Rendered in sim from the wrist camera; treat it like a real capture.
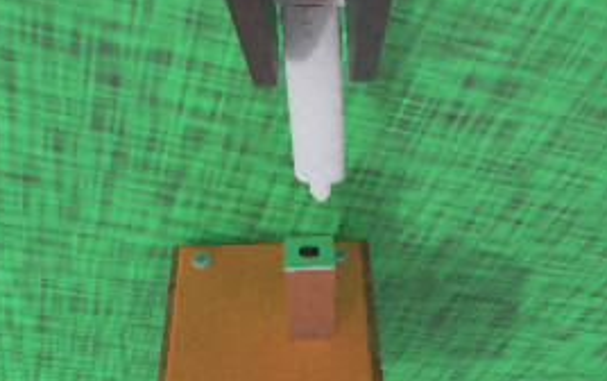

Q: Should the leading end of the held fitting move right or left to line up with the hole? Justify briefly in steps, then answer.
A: Leading end at (321, 198), hole at (309, 251)
Gap along the axis ≈ 14.5 mm
Pushed straight in, it lands at (321, 249)
Its miss has a component of 12.4 px right
Scale that way ≈ 5.16 px/mm
Offset = 12.4 / 5.16 = 2.4 mm
Final answer: left
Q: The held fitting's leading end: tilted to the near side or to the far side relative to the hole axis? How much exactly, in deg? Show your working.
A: If it were straight, the held fitting would be seen about 43° from end-on
It's seen about 45° from end-on
Its back end leans 45 - 43 = 2° to the far side, so its leading end points to the near side
Final answer: 2 degrees to the near side
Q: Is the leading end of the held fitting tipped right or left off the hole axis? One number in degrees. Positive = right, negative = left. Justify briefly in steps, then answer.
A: Leading end at (321, 198)
30 mm back along its center line: (313, 56)
If it were straight, that would be at (321, 59)
The difference has a component of 8.1 px left
At about 6.69 px/mm, that's 8.1 / 6.69 = 1.2 mm
Its back end leans asin(1.2 / 30) = 2° that way, so its leading end points right
Final answer: 2
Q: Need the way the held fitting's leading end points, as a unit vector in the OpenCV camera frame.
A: [0.03, 0.68, 0.73]
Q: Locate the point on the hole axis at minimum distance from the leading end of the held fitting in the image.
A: (308, 200)
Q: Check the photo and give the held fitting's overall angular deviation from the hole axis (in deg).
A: 3
